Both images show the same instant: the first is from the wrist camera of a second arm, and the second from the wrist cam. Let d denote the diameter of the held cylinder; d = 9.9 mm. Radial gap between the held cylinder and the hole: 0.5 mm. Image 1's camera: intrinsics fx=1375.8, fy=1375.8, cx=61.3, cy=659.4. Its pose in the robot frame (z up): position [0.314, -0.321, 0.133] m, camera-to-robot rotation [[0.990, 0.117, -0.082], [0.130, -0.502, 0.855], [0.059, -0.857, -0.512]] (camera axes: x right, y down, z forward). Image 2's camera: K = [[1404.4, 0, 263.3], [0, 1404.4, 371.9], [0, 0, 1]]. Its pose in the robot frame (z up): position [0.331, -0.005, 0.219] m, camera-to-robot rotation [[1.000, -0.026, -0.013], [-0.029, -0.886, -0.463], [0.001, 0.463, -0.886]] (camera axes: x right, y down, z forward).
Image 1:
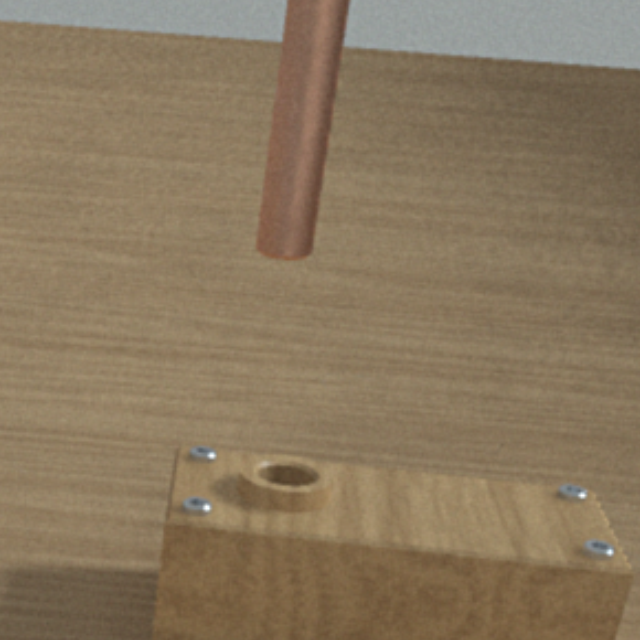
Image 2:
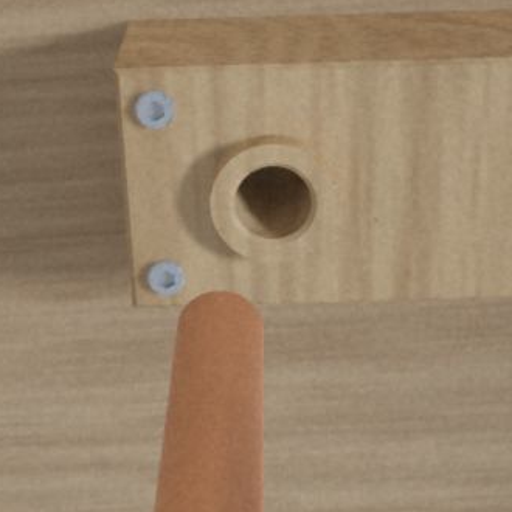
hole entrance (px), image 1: [286, 472]
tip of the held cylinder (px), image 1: [283, 253]
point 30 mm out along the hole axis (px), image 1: [310, 316]
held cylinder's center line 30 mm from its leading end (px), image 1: [309, 68]
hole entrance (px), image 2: [273, 204]
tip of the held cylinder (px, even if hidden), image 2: [220, 327]
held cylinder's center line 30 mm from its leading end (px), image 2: [212, 461]
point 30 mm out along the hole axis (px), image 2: [274, 292]
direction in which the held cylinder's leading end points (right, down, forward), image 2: [0.00, -0.46, 0.89]
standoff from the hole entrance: 40.3 mm
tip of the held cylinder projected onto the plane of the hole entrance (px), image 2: [228, 202]
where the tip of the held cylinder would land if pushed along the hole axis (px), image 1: [253, 468]
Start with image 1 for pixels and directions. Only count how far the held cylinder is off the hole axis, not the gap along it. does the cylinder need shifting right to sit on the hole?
yes
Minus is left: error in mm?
-6.3 mm
